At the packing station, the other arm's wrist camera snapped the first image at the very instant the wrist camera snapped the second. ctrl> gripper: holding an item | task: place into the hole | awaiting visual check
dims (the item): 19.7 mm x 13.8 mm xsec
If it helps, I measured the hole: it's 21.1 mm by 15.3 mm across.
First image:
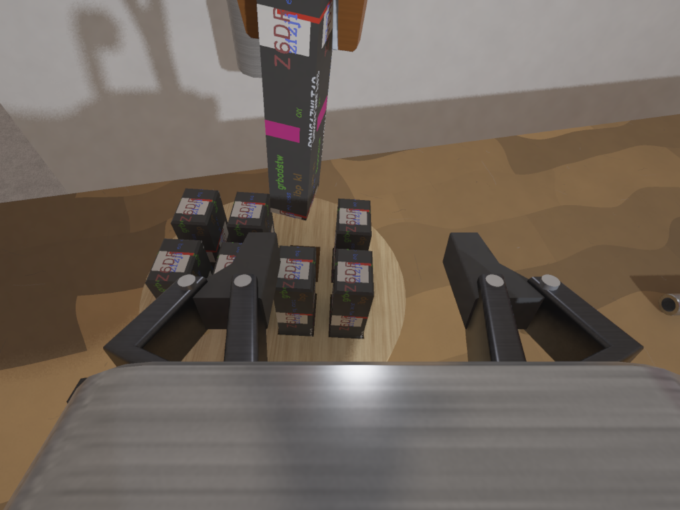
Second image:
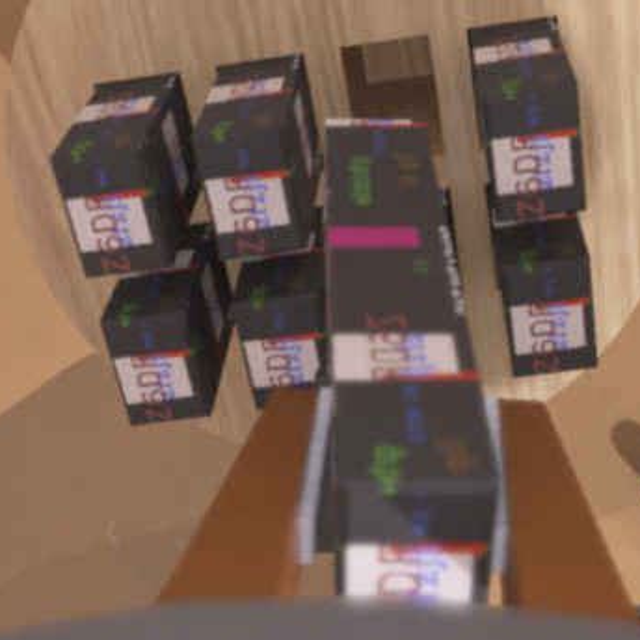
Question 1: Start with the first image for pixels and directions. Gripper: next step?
Tilt the item's tail end 3° left and 3° to the far side, pivoting on its leading end. Twist it 10° counterclockwise, as seen from its tail end. Move the item 2.3 mm right and 1.5 mm to the near side. Then guide it straight in.
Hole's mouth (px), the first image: (303, 262)
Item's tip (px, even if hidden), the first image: (295, 199)
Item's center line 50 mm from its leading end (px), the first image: (298, 76)
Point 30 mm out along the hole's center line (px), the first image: (302, 221)
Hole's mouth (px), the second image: (393, 102)
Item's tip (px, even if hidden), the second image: (373, 183)
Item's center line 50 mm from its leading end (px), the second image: (392, 362)
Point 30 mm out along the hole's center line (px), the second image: (391, 162)
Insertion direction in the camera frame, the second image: [0.01, -0.53, 0.85]
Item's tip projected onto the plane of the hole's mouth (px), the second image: (378, 97)
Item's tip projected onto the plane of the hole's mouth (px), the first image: (298, 260)
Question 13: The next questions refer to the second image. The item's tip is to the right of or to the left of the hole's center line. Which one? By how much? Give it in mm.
Left, 2.7 mm
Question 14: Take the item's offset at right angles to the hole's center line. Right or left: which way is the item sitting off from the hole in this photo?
left
